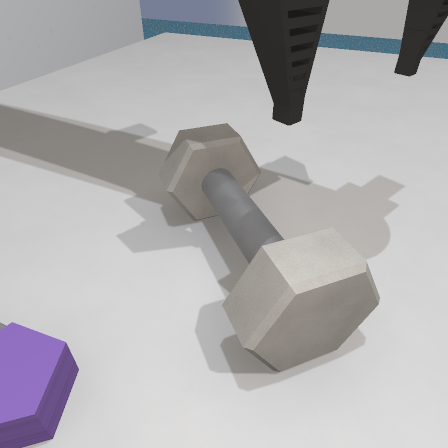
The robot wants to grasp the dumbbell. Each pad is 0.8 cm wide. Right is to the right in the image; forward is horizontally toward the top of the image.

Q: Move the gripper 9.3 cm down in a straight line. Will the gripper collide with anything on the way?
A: Yes
